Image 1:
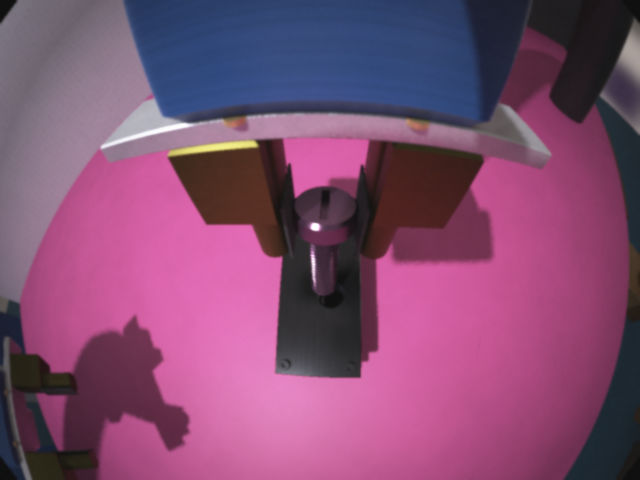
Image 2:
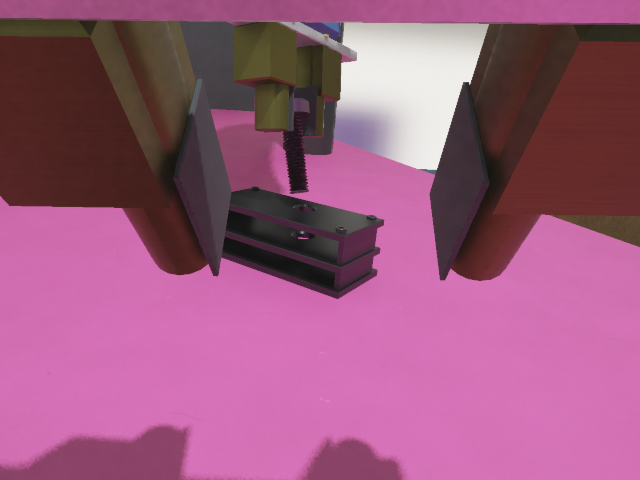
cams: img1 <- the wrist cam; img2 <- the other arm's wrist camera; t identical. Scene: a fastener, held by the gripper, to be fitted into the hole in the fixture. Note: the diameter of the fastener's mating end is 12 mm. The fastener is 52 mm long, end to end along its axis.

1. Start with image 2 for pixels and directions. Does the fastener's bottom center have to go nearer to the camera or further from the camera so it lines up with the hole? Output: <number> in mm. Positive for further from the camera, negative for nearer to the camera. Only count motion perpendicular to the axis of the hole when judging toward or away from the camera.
0.5

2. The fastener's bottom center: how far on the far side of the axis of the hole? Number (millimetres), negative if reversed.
-0.5

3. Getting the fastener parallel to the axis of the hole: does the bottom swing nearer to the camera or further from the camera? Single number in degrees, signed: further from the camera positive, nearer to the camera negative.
17

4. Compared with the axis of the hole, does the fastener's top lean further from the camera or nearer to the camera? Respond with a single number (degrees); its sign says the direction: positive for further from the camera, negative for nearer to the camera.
17

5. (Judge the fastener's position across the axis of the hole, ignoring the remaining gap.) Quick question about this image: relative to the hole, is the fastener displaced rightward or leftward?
It's displaced leftward.

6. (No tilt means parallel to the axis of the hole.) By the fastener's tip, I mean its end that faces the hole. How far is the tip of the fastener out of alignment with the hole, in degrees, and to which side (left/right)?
11 degrees, right
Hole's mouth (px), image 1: (330, 294)
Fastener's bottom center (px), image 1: (323, 285)
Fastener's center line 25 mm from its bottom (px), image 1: (324, 254)
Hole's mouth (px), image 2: (305, 207)
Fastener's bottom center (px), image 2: (299, 192)
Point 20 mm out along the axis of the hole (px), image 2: (308, 174)
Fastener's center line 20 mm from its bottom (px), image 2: (295, 158)
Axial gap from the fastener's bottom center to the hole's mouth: 8.9 mm
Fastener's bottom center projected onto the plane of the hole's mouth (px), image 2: (298, 207)
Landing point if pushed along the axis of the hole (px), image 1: (326, 289)

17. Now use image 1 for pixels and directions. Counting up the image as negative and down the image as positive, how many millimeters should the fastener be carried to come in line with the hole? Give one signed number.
+3.2 mm

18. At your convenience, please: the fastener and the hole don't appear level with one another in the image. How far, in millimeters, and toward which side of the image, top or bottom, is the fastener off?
Toward the top, 3.2 mm
